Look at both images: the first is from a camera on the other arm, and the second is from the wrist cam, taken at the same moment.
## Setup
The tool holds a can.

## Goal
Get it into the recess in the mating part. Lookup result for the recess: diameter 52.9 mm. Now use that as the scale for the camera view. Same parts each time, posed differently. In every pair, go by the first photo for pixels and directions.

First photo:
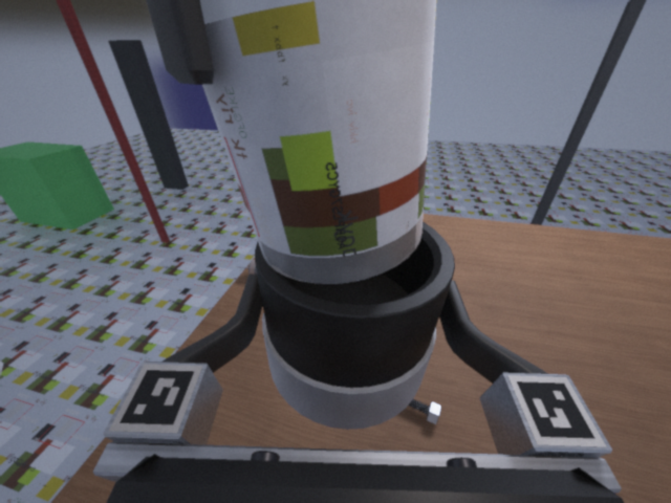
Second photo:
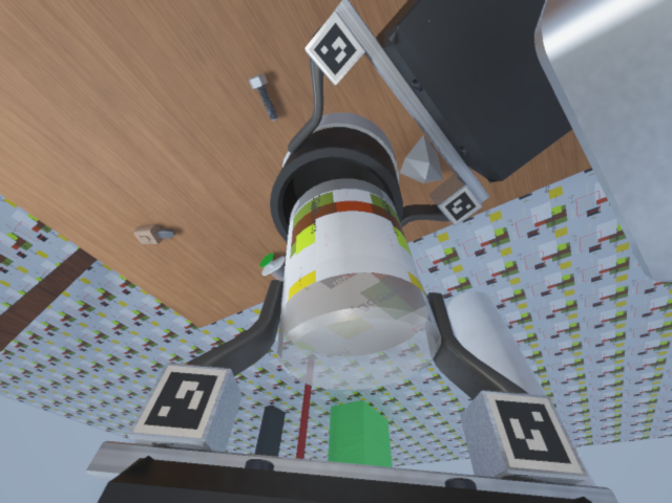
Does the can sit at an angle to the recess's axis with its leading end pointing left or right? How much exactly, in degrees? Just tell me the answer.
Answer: 8.6° right

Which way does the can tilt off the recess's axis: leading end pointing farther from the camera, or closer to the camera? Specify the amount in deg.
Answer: 1.9° farther
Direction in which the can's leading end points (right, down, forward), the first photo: [0.13, 0.80, 0.59]

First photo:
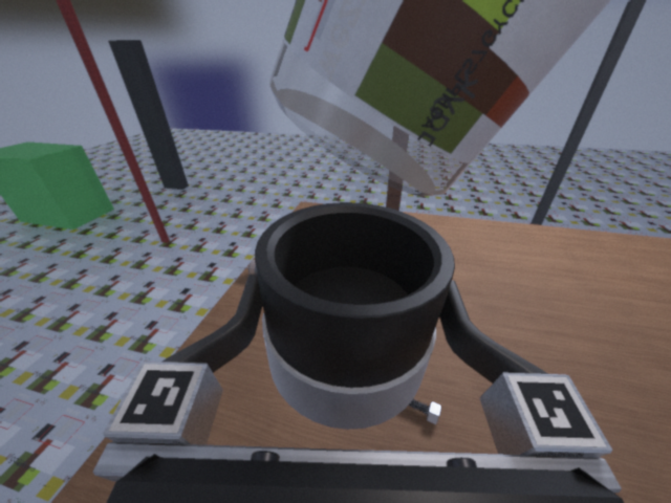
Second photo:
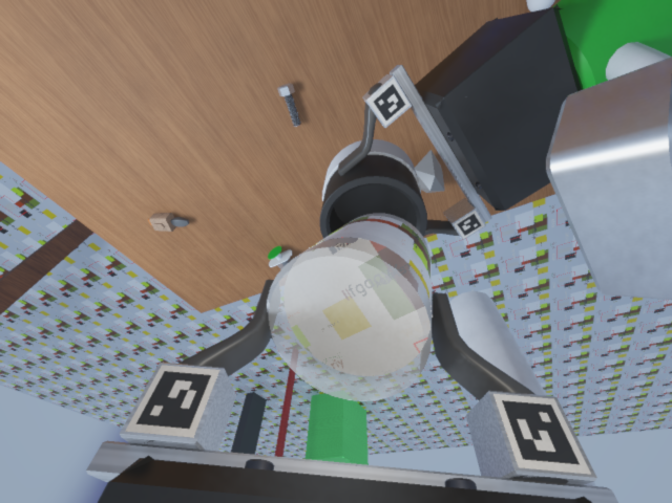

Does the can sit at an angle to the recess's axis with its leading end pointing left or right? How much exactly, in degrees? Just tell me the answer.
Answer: 26.9° left

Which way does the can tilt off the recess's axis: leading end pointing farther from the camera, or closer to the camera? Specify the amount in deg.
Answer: 1.2° farther
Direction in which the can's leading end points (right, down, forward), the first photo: [-0.47, 0.69, 0.55]

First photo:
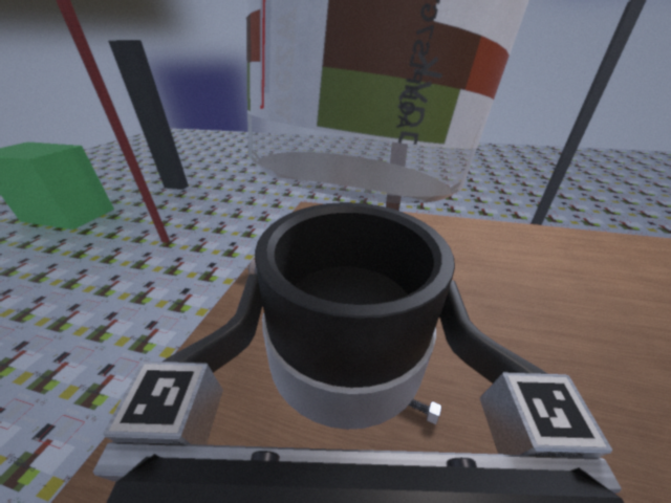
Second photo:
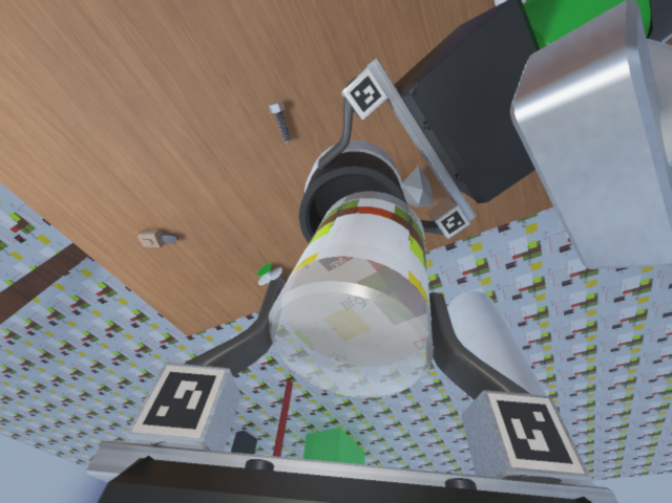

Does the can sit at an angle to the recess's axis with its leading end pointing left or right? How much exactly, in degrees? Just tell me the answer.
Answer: 5.6° left

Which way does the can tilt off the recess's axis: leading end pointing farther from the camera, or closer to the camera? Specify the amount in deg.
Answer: 7.3° closer
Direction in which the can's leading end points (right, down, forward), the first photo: [-0.13, 0.87, 0.47]
